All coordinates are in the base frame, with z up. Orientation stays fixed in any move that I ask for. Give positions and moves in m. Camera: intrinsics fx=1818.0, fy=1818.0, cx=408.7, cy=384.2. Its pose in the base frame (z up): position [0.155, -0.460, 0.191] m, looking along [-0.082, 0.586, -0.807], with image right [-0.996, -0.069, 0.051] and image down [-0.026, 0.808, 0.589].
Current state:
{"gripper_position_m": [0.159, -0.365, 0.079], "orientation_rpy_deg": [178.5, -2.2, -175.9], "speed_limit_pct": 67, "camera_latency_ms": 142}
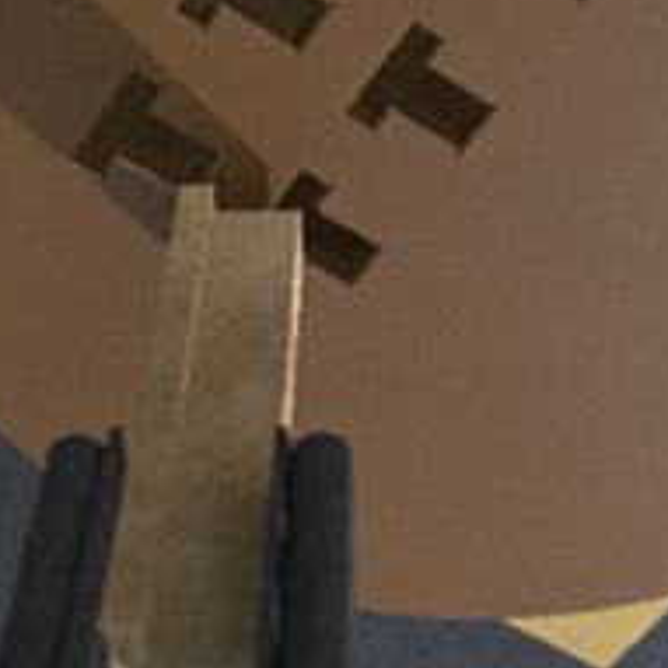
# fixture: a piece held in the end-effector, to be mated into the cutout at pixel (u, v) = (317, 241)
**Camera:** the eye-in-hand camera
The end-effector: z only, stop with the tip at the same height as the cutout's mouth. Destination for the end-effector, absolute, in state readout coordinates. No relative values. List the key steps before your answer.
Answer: Now at [0.159, -0.365, 0.079]
Move by [0.000, 0.000, -0.002]
x: 0.159 + 0.000 = 0.159
y: -0.365 + 0.000 = -0.365
z: 0.079 - 0.002 = 0.077
Answer: [0.159, -0.365, 0.077]
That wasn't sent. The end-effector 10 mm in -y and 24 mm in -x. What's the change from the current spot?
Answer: [-0.024, -0.010, 0.000]
